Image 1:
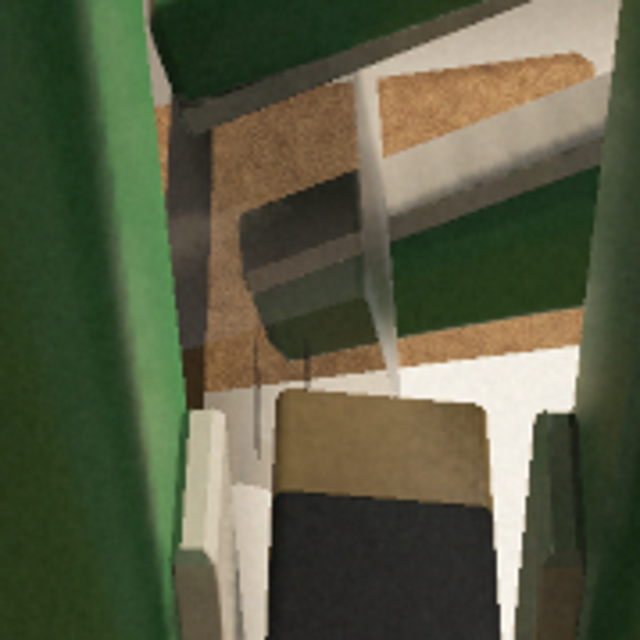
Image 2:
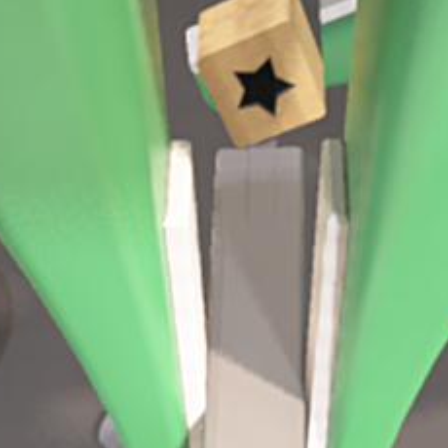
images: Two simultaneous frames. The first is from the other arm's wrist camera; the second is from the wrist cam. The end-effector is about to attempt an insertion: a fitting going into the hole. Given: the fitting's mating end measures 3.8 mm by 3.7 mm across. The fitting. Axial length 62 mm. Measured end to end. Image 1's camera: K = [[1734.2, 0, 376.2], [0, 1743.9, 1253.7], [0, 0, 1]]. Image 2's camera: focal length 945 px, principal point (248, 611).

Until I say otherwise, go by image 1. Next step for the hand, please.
Turn the fitting 21° counterclockwise, as seen from its rear end. Move the fitting 3.9 mm right and 1.3 mm closer to the camera. Then slide it straight in.
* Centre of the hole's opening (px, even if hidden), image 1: (374, 488)
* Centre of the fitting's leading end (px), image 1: (282, 472)
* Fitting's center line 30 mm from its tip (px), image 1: (278, 126)
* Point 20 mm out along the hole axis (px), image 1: (371, 224)
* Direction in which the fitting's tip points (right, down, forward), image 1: [0.04, 0.84, -0.54]
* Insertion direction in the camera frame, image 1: [0.01, 0.86, -0.52]
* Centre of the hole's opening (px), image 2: (262, 88)
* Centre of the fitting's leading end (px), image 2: (262, 155)
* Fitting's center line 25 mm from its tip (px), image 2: (257, 389)
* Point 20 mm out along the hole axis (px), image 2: (261, 259)
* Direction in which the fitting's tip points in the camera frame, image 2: [0.02, -0.90, 0.44]
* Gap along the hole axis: 2.8 mm
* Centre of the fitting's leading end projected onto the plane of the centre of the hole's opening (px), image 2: (262, 134)
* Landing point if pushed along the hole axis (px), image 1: (281, 513)

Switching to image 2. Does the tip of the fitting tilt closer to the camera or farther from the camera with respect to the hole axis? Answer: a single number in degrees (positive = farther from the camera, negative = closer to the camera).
-2
